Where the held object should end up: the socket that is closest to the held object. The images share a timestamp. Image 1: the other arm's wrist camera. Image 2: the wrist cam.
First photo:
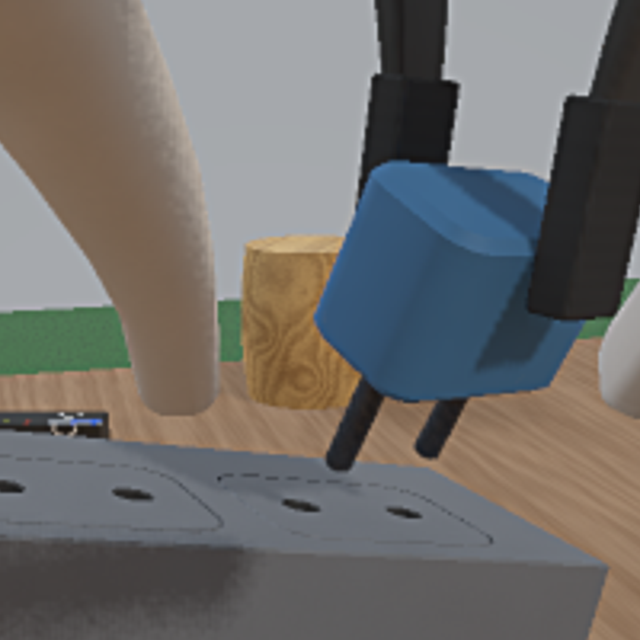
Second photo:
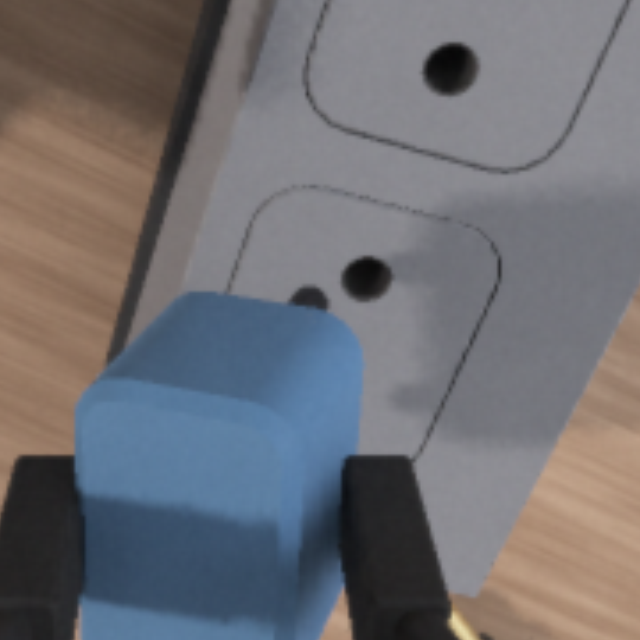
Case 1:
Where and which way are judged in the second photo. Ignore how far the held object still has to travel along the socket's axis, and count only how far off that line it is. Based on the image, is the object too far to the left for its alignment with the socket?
Yes
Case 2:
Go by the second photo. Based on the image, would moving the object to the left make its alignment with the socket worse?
Yes
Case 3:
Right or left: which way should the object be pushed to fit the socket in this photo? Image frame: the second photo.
It should be pushed to the right.
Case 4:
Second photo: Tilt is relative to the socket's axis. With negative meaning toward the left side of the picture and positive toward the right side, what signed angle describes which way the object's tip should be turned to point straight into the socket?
-19°
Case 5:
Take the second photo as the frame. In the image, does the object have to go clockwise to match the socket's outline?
Yes.
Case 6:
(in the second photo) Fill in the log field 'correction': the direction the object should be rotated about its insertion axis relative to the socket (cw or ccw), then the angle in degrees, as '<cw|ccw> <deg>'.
cw 16
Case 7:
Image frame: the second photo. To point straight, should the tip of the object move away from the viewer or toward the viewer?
toward
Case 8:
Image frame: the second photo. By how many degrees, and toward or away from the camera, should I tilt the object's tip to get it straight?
10 degrees, toward the camera.
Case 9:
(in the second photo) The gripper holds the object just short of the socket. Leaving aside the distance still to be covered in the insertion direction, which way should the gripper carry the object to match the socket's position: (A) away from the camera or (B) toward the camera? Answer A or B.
A
